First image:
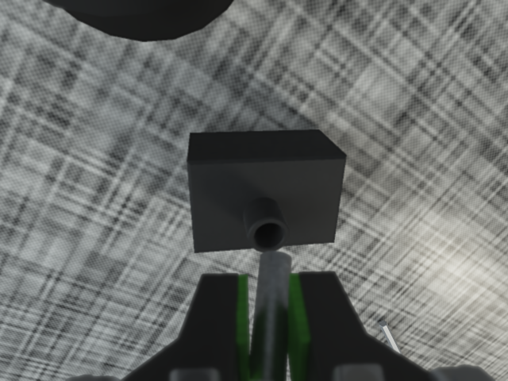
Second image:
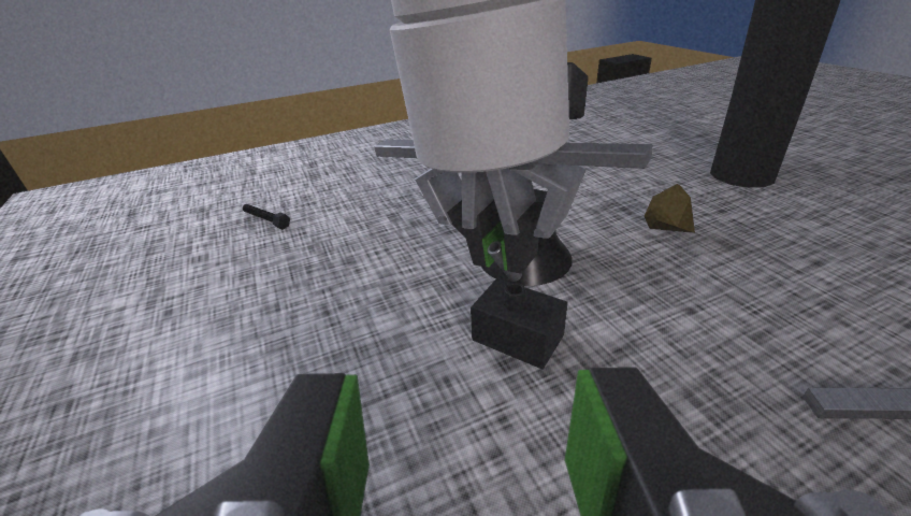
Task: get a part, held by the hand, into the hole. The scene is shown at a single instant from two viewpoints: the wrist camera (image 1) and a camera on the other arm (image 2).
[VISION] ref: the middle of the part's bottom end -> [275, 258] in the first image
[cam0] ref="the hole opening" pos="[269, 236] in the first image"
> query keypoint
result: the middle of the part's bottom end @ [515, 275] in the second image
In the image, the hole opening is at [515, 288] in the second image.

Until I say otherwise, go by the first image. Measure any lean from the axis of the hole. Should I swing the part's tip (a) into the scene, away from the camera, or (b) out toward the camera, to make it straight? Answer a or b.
a
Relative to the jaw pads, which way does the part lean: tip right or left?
Right
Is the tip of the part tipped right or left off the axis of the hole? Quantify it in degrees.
Right, 20°
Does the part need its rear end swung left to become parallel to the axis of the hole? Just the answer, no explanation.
No
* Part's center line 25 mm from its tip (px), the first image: [267, 371]
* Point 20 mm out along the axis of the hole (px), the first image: [285, 287]
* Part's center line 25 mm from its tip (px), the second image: [495, 249]
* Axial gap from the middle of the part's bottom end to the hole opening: 9 mm
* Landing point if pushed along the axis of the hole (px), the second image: [514, 288]
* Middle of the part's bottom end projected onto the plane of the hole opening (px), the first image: [269, 236]
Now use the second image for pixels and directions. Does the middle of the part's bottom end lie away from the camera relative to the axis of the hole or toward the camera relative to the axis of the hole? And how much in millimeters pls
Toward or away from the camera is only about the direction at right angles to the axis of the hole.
0 mm
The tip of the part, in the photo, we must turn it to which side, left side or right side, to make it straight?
left
